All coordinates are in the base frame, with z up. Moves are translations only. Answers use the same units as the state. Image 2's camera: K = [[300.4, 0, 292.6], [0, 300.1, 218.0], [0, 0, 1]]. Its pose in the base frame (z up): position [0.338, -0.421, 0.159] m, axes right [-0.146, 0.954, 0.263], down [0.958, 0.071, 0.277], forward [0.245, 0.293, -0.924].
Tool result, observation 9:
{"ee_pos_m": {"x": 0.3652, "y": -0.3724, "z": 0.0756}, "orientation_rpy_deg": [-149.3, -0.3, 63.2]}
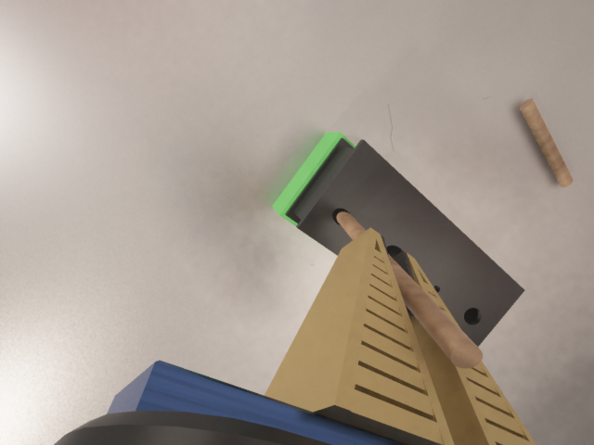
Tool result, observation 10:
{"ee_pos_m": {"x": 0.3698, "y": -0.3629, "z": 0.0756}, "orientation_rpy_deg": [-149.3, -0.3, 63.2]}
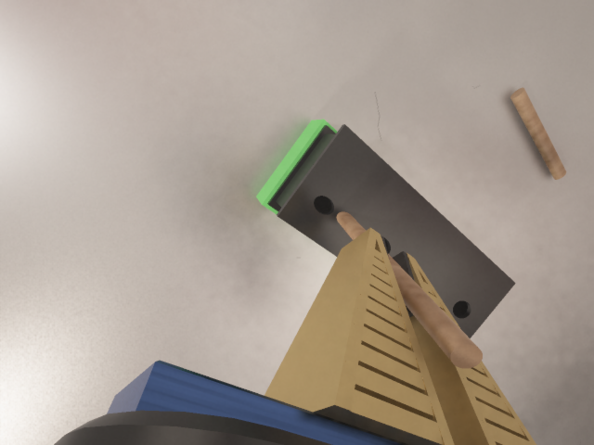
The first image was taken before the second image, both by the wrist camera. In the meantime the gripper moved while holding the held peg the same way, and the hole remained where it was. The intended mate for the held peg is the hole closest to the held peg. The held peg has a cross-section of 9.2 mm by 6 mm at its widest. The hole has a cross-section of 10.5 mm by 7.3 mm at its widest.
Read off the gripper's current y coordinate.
-0.3629
